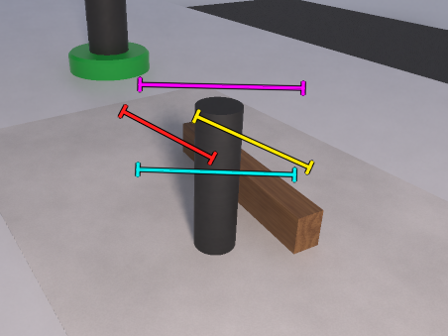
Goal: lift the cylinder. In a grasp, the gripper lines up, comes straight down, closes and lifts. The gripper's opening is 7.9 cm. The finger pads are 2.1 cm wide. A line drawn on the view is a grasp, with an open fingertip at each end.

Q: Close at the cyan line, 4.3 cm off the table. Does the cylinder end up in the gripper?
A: Yes
